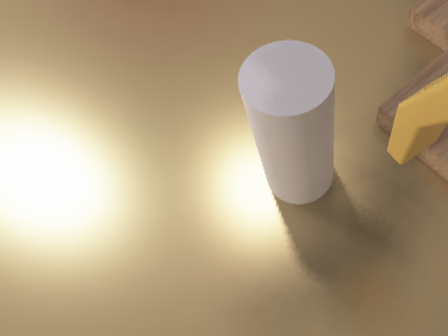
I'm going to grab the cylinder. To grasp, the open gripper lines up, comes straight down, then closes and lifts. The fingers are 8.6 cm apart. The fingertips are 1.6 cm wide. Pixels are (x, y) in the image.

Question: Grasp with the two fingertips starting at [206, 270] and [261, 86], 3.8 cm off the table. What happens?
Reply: A finger catches its edge, and pushes it aside.
